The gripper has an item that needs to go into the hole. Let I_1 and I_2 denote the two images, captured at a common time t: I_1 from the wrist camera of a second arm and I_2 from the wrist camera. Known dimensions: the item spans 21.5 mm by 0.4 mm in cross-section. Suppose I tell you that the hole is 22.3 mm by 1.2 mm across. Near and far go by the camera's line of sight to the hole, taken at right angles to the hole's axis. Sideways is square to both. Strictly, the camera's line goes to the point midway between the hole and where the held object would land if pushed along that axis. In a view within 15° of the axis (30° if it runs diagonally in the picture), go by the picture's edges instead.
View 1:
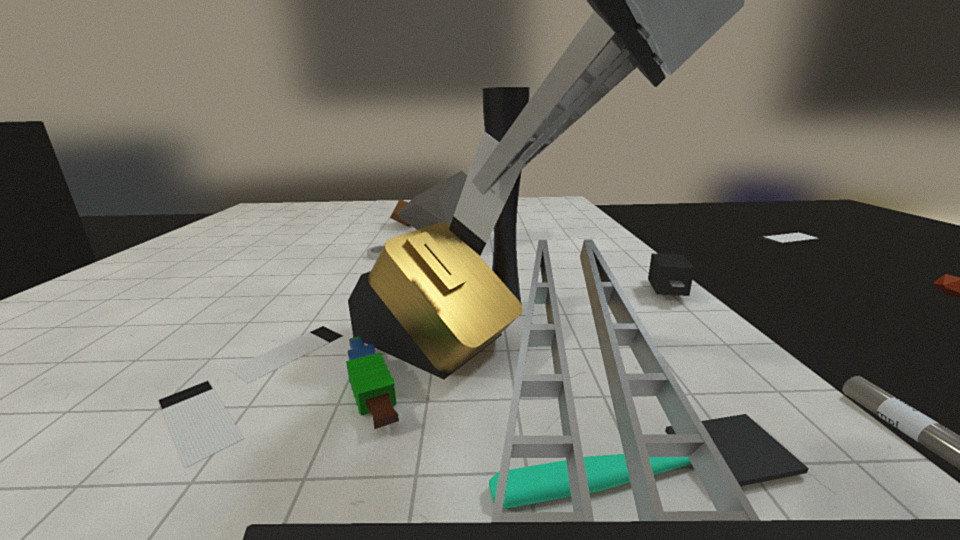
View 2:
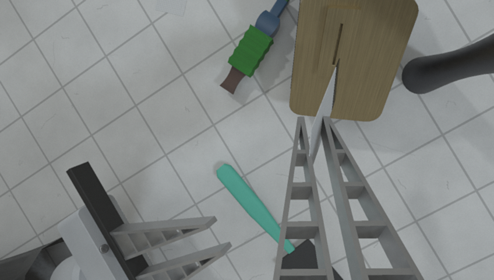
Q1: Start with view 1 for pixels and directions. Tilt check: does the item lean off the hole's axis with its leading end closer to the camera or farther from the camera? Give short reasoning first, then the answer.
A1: If it were straight, the item would be seen about 53° from end-on
It's seen about 44° from end-on
Its back end leans 53 - 44 = 9° closer to the camera, so its leading end points farther from the camera
=> Farther

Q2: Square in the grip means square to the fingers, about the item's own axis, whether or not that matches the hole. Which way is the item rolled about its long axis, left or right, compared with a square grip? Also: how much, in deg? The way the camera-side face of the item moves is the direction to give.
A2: 3° right

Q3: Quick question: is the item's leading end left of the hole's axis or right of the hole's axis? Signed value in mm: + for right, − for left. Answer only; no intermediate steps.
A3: 6.4

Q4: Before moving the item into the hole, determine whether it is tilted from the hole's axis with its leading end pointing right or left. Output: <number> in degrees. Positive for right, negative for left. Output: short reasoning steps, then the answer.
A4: Leading end at (464, 242)
30 mm back along its center line: (482, 199)
If it were straight, that would be at (495, 200)
The difference has a component of 11.2 px left
At about 2.22 px/mm, that's 11.2 / 2.22 = 5.0 mm
Its back end leans asin(5.0 / 30) = 10° that way, so its leading end points right
=> 10

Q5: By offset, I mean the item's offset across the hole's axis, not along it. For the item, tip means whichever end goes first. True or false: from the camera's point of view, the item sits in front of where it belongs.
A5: True

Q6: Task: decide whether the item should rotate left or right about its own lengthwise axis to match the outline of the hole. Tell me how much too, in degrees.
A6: 5° left

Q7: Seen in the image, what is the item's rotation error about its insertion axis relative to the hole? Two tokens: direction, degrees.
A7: anticlockwise 5
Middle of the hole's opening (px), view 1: (437, 259)
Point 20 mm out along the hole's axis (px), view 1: (454, 234)
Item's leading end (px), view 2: (337, 80)
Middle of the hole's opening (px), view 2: (337, 45)
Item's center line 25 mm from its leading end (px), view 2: (327, 106)
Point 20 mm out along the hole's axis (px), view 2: (339, 66)
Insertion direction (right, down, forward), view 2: [0.17, -0.68, 0.71]
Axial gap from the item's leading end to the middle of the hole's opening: 21.4 mm
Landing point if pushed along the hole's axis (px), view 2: (335, 57)
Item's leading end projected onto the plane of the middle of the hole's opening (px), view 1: (445, 268)
